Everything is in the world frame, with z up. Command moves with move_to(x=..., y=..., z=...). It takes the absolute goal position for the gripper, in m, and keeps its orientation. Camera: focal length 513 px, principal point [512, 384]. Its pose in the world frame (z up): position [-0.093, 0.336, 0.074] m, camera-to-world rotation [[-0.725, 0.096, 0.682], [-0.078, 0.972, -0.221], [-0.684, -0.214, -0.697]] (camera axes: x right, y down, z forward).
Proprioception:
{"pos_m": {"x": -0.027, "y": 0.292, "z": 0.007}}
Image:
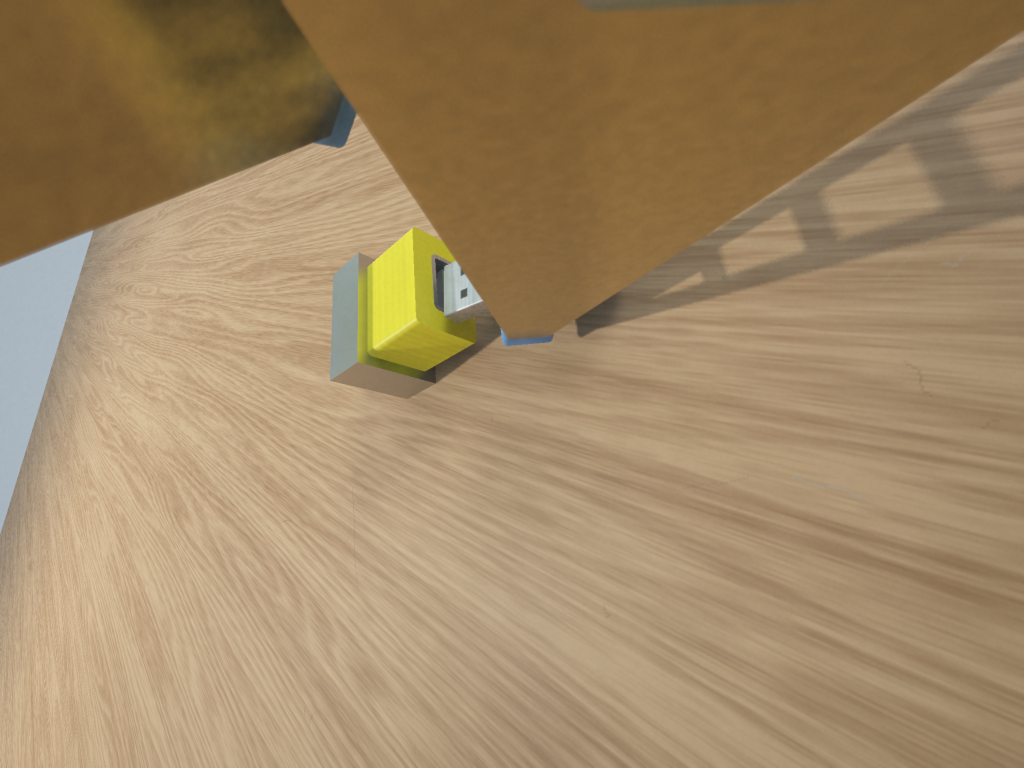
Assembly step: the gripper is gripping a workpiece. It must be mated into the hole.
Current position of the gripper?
{"x": -0.027, "y": 0.292, "z": 0.007}

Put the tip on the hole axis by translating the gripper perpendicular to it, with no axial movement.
move_to(x=-0.026, y=0.288, z=0.006)
